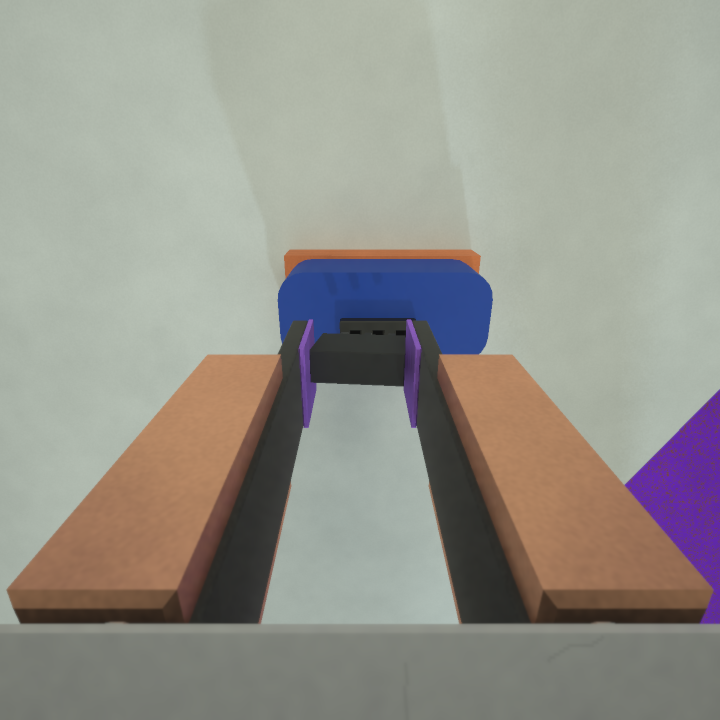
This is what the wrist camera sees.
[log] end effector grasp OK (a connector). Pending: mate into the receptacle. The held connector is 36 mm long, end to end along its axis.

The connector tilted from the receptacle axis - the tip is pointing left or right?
Right
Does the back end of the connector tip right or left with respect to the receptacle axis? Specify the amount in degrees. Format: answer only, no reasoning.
5 deg left
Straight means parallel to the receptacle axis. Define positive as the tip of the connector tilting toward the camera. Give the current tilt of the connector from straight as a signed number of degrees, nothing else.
-7
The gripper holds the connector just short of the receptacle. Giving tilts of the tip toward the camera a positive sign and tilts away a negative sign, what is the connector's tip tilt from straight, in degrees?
-7°
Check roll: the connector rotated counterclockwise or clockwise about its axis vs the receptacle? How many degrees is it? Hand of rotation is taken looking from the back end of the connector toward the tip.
0 deg
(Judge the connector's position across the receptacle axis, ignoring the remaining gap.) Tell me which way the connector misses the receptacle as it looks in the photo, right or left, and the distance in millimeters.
Left, 3.4 millimeters
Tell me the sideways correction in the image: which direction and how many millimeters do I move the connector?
Right, 3.4 mm
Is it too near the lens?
Yes
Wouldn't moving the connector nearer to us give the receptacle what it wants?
No
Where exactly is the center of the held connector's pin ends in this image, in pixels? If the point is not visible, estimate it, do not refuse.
(368, 336)
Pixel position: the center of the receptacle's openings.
(378, 335)
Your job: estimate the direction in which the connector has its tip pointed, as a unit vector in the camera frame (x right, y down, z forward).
[0.11, -0.29, 0.95]
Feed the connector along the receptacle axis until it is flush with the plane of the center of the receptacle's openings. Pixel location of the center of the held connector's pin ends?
(368, 332)
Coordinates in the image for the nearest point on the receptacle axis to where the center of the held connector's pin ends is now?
(378, 339)
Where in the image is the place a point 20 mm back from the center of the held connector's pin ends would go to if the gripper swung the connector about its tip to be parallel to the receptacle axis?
(369, 359)
